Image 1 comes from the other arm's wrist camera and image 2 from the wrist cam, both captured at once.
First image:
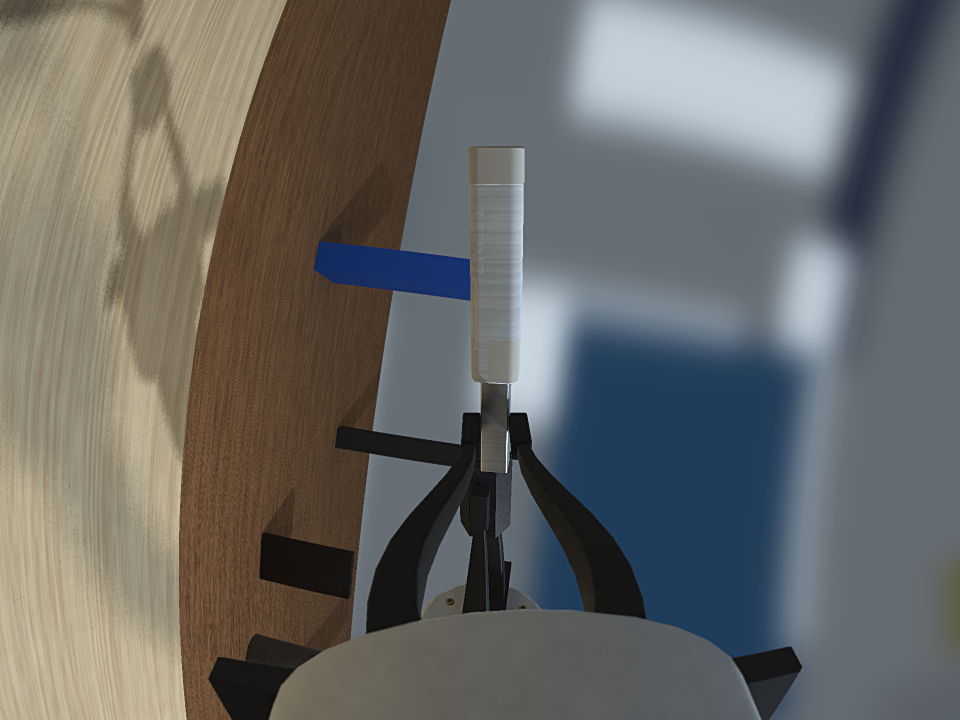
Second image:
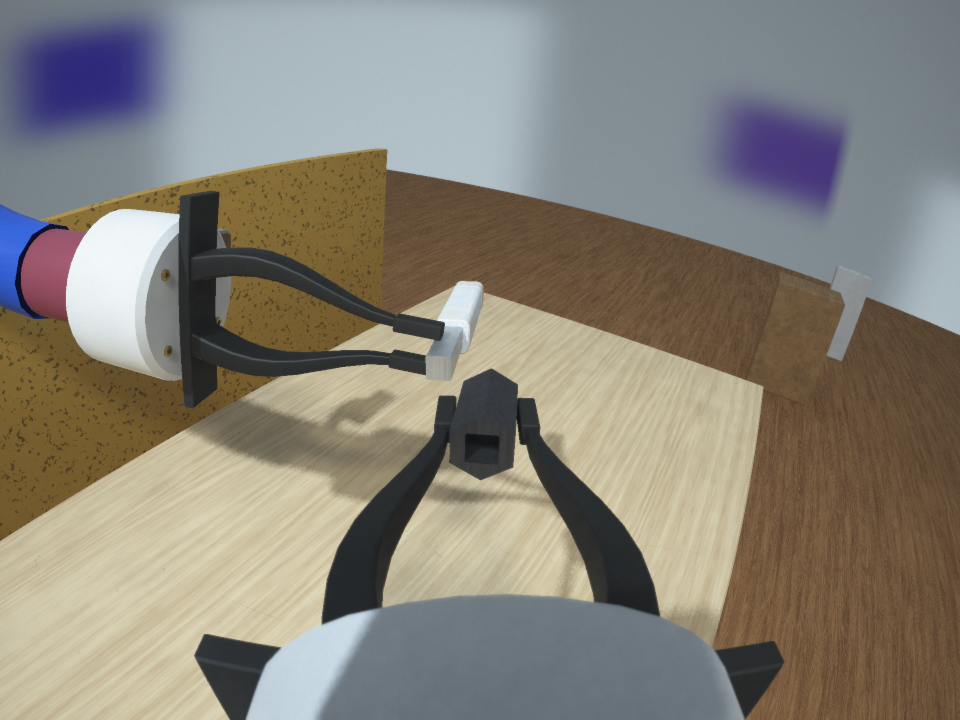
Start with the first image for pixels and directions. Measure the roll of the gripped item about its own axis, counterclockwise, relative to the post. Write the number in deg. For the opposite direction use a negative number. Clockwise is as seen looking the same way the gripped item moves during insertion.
-1

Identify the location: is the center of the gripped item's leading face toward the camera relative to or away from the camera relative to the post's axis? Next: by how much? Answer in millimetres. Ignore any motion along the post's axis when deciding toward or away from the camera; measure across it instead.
Away, 20.2 mm

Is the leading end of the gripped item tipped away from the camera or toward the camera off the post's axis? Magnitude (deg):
0°

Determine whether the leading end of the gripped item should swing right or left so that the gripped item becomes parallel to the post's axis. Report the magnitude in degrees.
0°
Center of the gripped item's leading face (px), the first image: (485, 454)
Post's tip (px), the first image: (495, 464)
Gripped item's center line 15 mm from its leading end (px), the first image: (485, 484)
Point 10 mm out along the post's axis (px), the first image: (494, 487)
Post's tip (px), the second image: (438, 368)
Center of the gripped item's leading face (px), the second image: (490, 396)
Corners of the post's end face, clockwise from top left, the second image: (425, 355), (451, 356), (451, 381), (425, 379)
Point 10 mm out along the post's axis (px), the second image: (434, 379)
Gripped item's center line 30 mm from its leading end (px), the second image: (483, 438)
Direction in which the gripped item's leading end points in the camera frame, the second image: [0.08, -0.36, 0.93]
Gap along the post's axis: 8.2 mm
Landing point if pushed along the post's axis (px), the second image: (491, 387)
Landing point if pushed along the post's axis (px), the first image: (485, 436)
